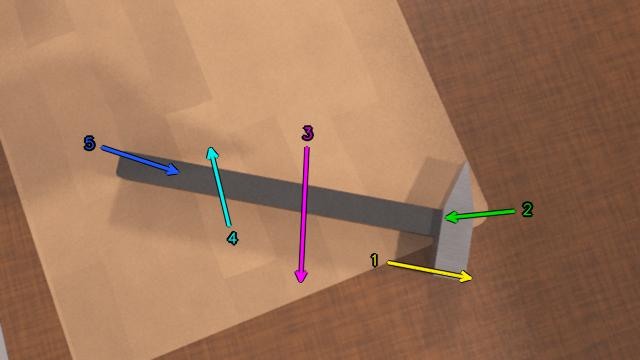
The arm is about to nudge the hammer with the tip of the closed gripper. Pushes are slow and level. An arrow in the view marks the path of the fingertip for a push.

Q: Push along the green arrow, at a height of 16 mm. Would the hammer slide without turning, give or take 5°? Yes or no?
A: Yes
